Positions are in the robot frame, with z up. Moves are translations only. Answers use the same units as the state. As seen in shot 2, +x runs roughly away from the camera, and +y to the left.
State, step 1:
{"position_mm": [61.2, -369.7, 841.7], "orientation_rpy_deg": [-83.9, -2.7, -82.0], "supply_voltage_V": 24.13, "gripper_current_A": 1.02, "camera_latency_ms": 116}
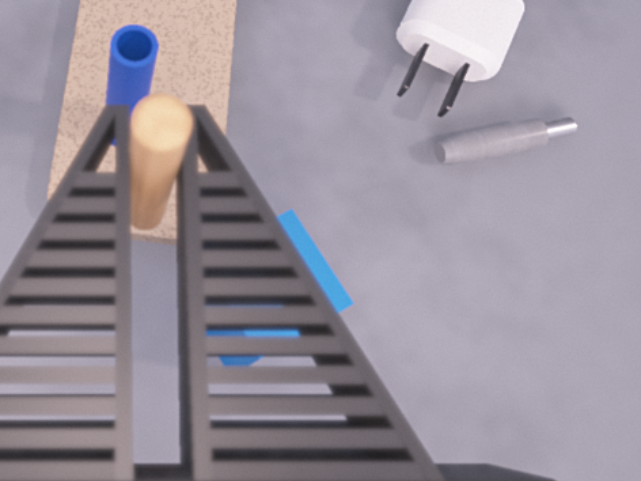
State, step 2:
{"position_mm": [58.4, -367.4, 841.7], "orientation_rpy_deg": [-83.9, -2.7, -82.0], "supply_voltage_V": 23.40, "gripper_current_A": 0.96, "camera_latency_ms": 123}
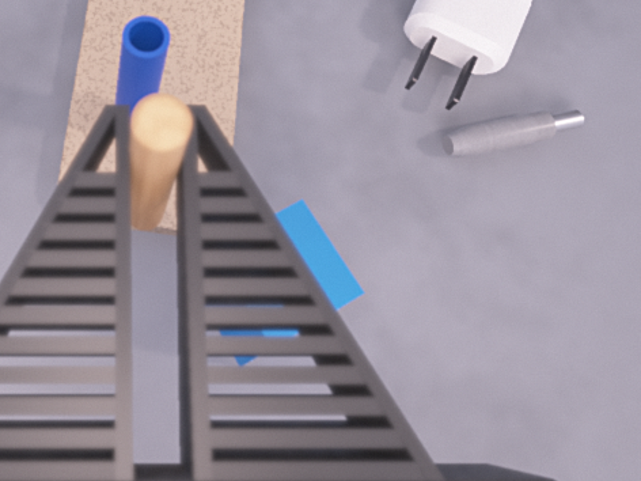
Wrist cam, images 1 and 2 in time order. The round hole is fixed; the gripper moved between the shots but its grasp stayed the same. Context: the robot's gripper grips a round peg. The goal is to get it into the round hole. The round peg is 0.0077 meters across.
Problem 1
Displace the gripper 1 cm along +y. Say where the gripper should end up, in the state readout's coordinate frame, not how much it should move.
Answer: [58.4, -357.4, 841.7]
